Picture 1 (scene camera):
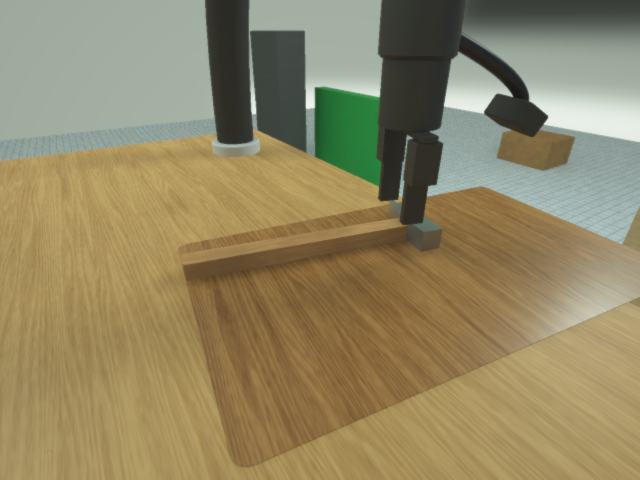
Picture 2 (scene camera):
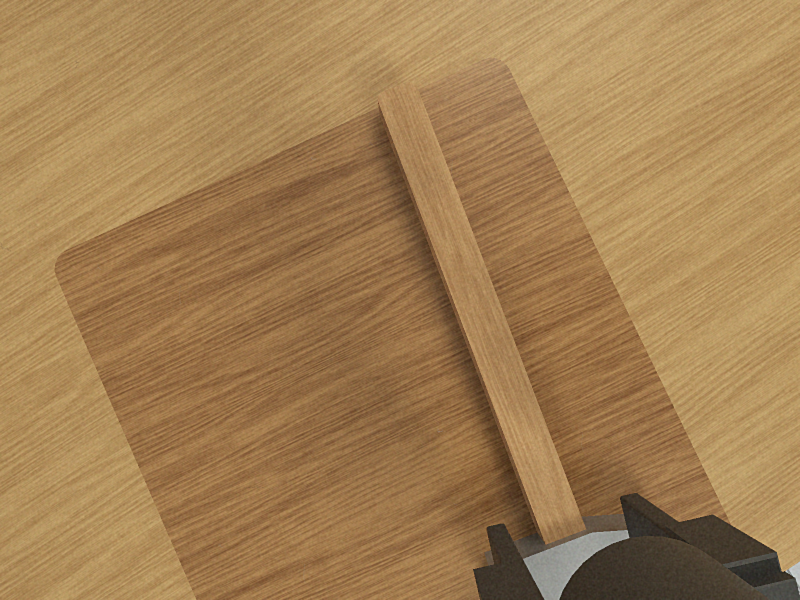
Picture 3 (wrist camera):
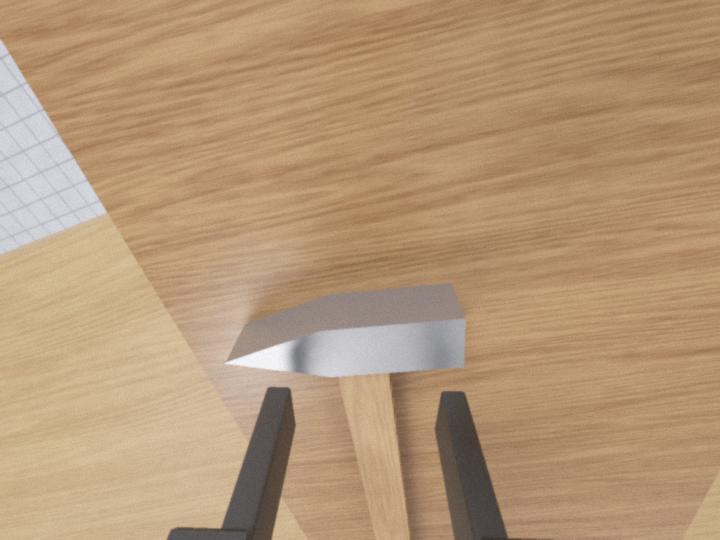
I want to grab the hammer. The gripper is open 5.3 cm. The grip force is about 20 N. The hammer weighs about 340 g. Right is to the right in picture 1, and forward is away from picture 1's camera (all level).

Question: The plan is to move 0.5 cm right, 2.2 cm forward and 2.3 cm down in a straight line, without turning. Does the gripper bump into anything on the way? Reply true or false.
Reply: true
